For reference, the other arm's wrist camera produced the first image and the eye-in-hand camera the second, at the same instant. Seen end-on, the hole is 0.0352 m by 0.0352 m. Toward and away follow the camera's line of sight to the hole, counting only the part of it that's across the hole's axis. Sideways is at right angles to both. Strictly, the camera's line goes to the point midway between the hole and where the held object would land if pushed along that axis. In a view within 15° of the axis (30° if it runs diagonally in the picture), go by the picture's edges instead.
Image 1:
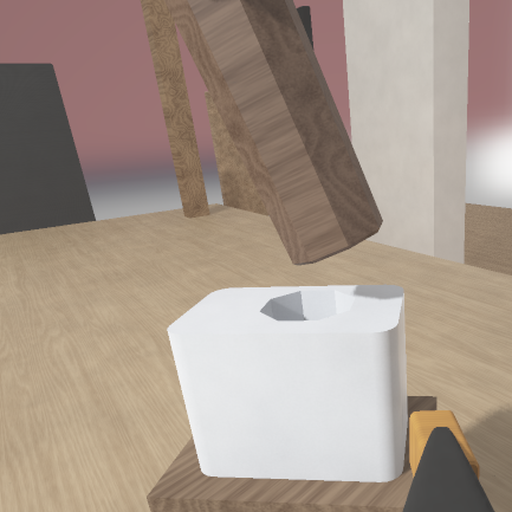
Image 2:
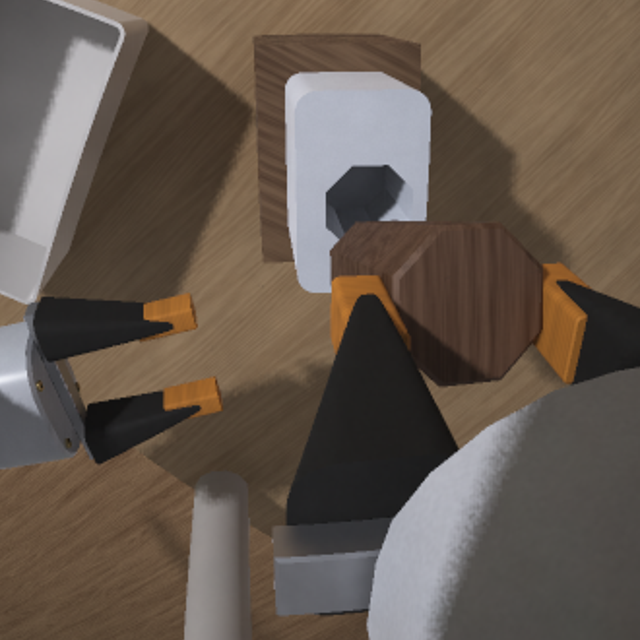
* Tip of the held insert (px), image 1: (339, 245)
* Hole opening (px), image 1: (308, 304)
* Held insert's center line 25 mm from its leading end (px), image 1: (310, 178)
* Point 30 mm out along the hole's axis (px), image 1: (299, 226)
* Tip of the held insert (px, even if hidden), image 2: (375, 266)
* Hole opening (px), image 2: (369, 208)
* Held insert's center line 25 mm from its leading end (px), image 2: (390, 272)
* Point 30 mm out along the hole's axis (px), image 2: (385, 236)
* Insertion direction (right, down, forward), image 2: [-0.04, -0.33, 0.94]
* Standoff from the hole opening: 2.32 cm
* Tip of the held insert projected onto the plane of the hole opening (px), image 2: (364, 243)
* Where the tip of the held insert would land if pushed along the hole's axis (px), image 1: (344, 305)
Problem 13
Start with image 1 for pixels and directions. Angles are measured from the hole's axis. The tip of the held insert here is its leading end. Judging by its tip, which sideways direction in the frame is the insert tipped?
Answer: Right
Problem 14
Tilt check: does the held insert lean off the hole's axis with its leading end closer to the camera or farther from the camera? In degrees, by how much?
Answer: 5 degrees closer
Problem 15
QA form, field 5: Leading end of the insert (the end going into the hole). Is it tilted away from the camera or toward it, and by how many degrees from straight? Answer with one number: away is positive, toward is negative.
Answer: -5°
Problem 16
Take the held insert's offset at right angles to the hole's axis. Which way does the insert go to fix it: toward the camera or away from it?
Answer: Away from the camera, 5.2 mm.
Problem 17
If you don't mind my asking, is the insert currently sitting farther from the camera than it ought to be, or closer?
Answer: closer
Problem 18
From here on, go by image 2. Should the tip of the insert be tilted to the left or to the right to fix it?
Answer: The tip should be tilted to the right.
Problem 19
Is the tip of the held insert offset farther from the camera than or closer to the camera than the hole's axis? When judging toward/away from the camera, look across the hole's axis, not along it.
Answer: Farther
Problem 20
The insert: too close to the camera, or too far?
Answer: Too far
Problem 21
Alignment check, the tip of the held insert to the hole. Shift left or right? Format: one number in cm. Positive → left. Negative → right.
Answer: -0.84
